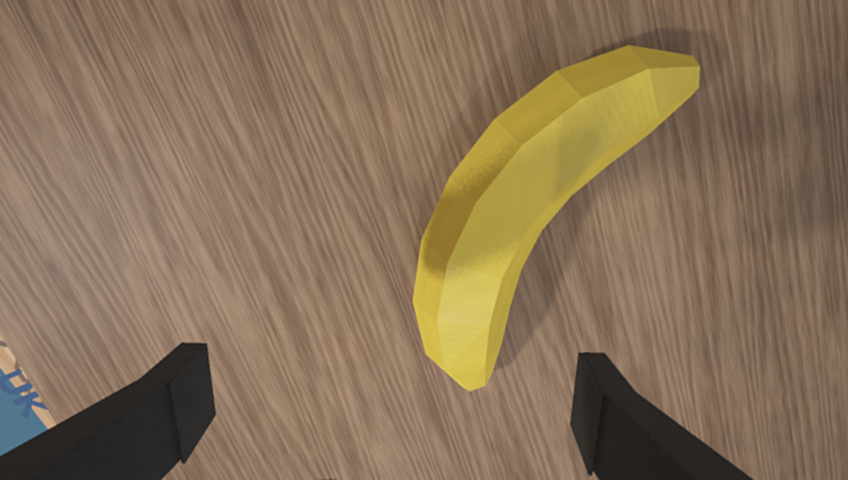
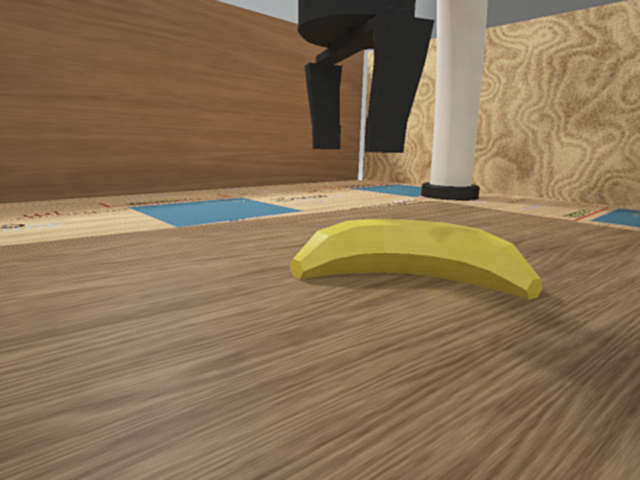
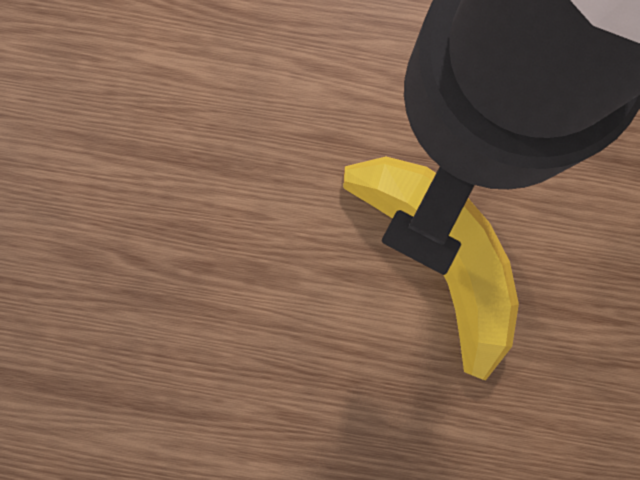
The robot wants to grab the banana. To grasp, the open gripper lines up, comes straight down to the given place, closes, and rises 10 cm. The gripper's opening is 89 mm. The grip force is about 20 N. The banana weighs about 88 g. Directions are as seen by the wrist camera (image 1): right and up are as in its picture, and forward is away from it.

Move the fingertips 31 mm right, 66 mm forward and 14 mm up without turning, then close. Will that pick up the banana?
Yes

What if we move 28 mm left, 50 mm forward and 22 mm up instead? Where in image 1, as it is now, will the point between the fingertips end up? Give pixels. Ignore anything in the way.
(318, 279)
